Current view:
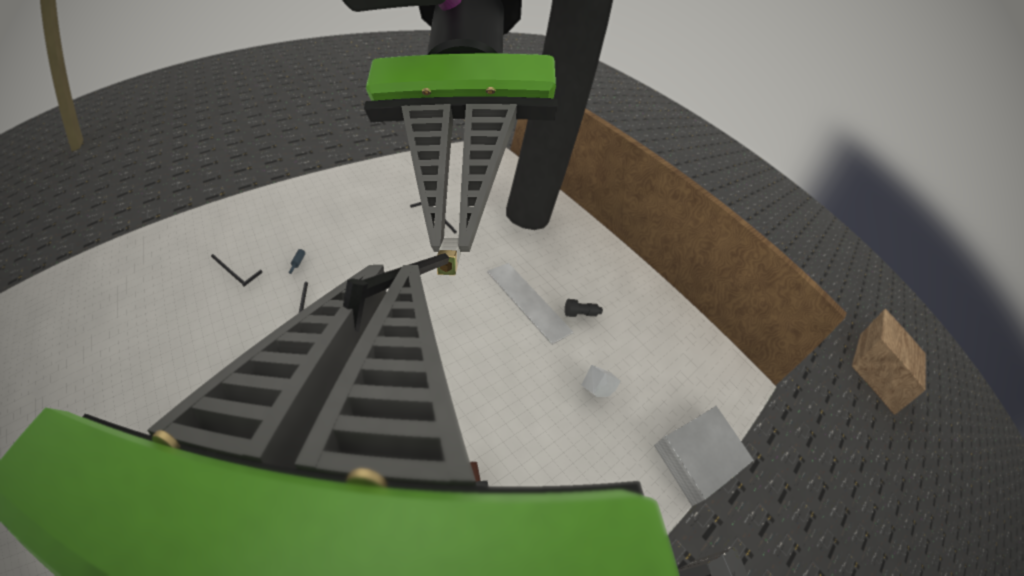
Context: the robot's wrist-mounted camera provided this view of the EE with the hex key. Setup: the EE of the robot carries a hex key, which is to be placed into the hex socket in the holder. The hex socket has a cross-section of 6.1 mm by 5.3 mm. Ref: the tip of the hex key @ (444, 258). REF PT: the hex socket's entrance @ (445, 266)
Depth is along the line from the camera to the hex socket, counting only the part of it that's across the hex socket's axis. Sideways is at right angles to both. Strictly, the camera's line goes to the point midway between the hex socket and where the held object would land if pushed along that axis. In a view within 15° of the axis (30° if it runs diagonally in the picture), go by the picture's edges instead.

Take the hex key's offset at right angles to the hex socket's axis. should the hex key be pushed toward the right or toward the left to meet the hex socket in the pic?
toward the right
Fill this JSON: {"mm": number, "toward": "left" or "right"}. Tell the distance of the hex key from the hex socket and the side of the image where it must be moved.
{"mm": 2, "toward": "right"}
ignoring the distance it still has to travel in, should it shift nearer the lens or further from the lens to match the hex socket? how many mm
further from the lens, 4 mm
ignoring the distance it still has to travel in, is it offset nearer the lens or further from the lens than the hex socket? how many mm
nearer the lens, 4 mm
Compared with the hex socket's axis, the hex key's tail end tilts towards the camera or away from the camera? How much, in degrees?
13 degrees towards
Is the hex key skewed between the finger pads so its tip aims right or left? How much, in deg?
8 degrees right
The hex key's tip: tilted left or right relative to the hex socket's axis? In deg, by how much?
13 degrees right
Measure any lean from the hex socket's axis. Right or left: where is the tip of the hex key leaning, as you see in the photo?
right
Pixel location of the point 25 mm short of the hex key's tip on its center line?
(425, 265)
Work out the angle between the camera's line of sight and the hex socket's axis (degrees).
25
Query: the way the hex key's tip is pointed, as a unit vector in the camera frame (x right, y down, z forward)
[0.12, -0.17, 0.98]
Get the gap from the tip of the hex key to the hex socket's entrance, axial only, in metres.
0.003
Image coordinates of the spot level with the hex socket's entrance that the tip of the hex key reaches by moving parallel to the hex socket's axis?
(445, 255)
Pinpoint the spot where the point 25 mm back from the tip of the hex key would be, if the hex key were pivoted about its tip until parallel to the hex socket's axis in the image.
(435, 284)
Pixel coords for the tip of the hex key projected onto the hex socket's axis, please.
(444, 269)
